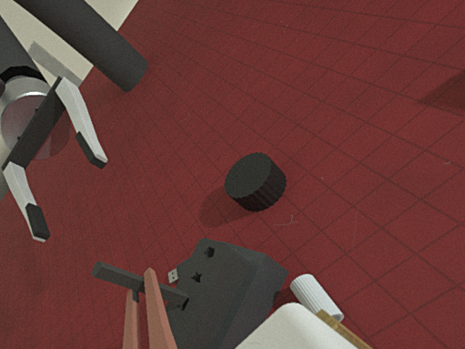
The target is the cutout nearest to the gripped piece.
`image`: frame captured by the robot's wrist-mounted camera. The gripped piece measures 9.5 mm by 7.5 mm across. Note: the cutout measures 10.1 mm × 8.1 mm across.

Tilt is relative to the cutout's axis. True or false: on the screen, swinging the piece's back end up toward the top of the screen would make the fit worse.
False

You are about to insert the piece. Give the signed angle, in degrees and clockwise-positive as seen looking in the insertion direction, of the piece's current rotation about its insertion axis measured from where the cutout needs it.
+22.3°

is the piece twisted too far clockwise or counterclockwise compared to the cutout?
clockwise

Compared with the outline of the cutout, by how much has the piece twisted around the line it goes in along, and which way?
Clockwise, 22.3°.

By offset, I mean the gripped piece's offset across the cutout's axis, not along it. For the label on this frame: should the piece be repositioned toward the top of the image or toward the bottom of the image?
Bottom
